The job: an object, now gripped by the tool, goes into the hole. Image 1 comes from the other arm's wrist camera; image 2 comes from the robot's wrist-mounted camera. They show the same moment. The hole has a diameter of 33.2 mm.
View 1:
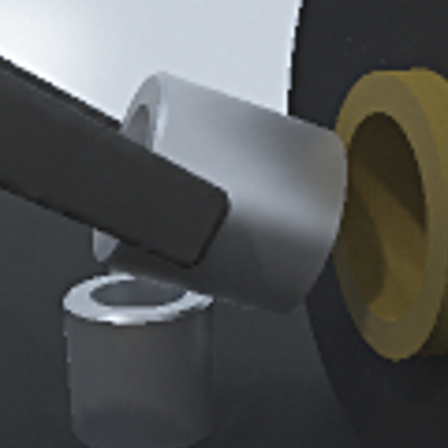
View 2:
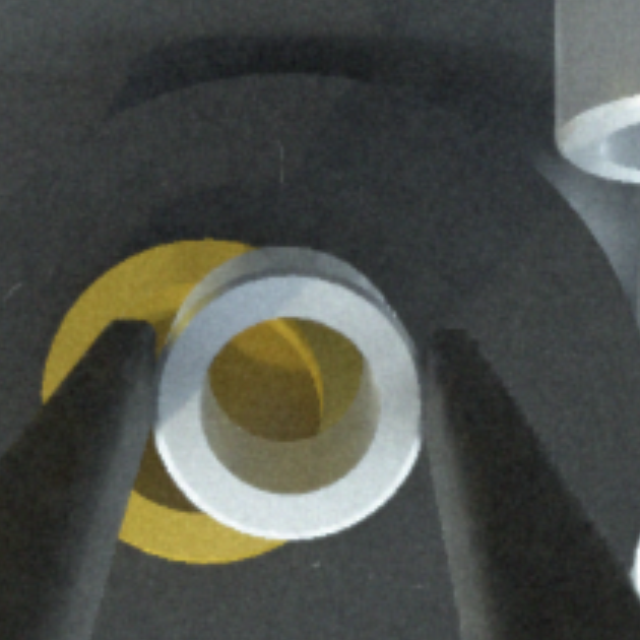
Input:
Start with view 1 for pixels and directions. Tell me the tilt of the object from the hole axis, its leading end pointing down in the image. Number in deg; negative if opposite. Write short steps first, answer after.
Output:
Leading end at (298, 222)
10 mm back along its center line: (244, 205)
If it were straight, that would be at (241, 227)
The difference has a component of 21.3 px up in the image
At about 6.1 px/mm, that's 21.3 / 6.1 = 3.5 mm
Its tail end leans asin(3.5 / 10) = 20° that way, so its leading end points down in the image
=> 20
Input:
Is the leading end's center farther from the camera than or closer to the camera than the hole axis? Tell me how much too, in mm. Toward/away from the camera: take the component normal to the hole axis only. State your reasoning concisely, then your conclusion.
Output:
Leading end at (298, 222), hole at (380, 217)
Gap along the axis ≈ 9.7 mm
Pushed straight in, it lands at (352, 218)
Its miss has a component of 27.5 px farther from the camera
Scale that way ≈ 2.4 px/mm
Offset = 27.5 / 2.4 = 11.5 mm
=> 11.5 mm farther
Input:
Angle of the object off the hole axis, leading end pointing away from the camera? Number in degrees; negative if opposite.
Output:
4
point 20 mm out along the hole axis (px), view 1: (260, 227)
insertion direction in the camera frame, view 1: [0.95, -0.10, 0.29]
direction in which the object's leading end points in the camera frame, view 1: [0.90, 0.25, 0.36]
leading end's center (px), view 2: (285, 365)
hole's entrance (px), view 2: (205, 396)
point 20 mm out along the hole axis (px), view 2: (197, 367)
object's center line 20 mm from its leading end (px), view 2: (288, 391)
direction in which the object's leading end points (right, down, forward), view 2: [-0.06, -0.21, 0.98]
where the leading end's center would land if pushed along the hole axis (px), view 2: (285, 380)
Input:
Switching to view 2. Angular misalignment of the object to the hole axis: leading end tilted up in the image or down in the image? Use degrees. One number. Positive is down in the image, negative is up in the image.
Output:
-21
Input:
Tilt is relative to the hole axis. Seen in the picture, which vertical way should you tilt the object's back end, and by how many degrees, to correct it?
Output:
Up, 21°
